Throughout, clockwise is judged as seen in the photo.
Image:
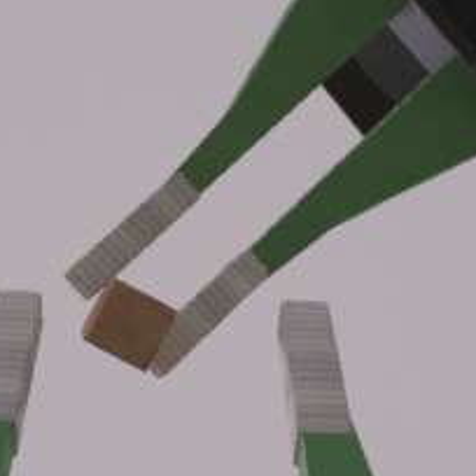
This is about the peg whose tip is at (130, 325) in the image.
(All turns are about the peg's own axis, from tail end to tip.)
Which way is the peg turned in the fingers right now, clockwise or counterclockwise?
counterclockwise

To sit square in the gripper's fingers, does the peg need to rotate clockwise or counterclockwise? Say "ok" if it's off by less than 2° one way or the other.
clockwise
